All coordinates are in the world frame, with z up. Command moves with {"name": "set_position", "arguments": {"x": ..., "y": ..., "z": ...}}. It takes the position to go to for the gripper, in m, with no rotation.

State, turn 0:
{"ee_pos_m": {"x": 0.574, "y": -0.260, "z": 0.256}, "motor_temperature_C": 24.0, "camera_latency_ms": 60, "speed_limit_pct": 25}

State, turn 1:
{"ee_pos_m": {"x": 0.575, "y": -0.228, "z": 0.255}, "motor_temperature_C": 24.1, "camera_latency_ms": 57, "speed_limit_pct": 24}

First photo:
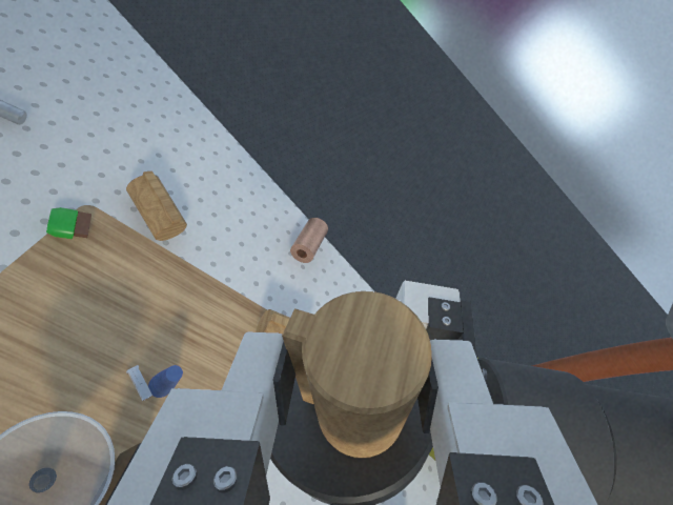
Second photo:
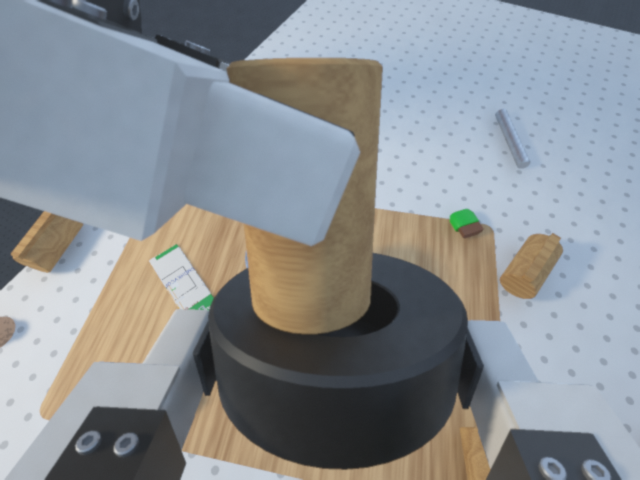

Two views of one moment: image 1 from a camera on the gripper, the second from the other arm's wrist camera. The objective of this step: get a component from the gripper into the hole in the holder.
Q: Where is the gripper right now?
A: {"x": 0.575, "y": -0.228, "z": 0.255}
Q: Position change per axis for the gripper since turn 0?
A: {"x": 0.001, "y": 0.032, "z": -0.001}
